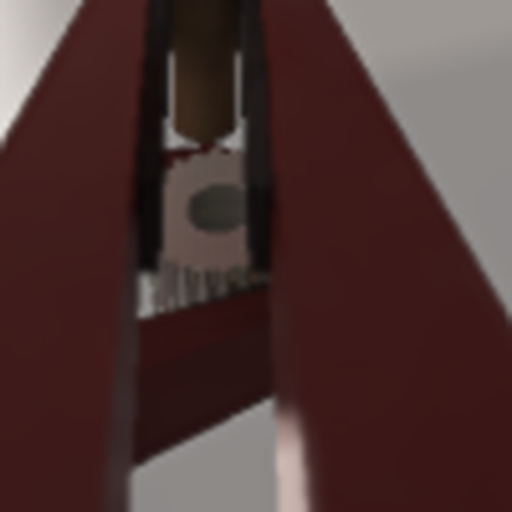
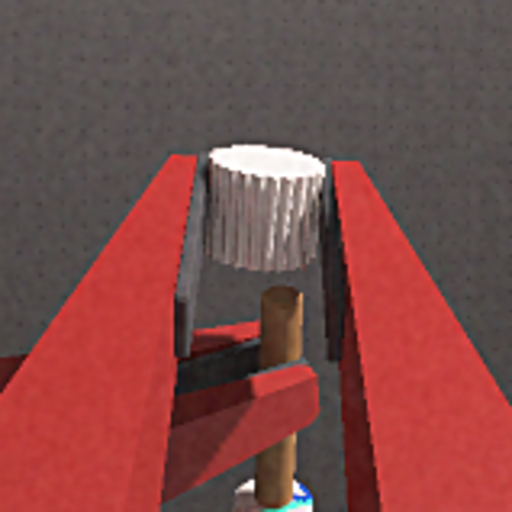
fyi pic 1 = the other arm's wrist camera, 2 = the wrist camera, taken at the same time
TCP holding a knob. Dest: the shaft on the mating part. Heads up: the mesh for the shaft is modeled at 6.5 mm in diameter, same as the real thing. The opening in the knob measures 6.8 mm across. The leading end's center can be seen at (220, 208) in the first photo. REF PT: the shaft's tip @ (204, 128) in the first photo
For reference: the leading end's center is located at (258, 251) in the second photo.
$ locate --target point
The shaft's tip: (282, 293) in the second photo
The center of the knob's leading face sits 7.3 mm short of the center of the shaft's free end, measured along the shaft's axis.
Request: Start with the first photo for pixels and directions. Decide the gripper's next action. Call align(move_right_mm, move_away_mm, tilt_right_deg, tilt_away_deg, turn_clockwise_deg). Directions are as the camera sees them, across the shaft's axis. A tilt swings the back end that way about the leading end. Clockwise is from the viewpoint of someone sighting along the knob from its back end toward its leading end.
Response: align(-1.5, 3.5, -6, -8, 0)
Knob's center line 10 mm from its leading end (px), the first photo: (230, 273)
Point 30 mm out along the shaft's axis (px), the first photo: (204, 348)
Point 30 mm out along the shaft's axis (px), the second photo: (289, 109)
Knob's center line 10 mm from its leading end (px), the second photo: (265, 187)
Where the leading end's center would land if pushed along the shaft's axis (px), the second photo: (256, 293)
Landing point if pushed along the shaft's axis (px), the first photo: (220, 150)
